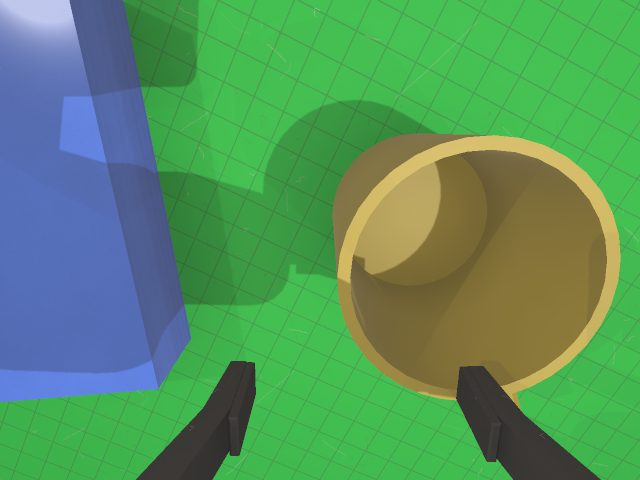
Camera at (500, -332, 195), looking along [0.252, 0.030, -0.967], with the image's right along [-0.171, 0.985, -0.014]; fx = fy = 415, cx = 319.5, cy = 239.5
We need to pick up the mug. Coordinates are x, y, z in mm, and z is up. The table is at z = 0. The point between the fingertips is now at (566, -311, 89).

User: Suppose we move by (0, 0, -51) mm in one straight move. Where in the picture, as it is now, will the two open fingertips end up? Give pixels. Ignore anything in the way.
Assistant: (276, 306) and (419, 309)

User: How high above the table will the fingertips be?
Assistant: 38 mm

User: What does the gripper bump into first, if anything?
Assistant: The mug
